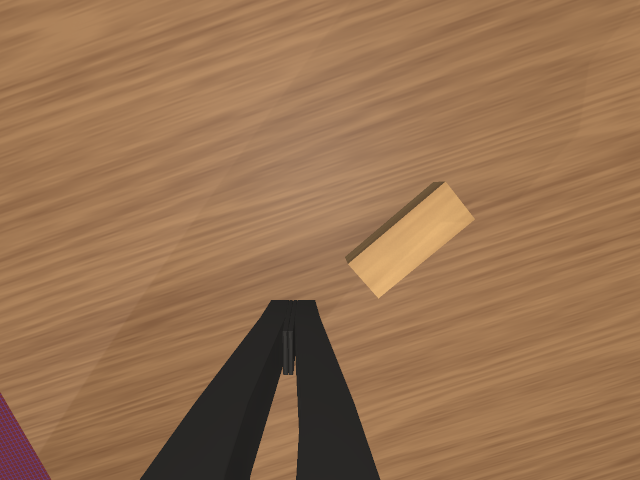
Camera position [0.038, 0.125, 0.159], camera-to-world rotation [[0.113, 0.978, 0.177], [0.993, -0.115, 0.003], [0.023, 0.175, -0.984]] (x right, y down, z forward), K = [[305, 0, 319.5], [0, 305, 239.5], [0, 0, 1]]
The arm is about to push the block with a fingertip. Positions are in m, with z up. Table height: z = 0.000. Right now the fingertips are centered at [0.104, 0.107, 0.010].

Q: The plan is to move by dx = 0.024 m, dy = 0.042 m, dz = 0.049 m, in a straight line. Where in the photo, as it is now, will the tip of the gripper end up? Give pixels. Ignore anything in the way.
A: [404, 418]

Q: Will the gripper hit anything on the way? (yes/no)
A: no

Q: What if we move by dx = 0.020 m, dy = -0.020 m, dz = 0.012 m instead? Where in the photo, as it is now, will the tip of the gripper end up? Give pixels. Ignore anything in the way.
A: [257, 370]
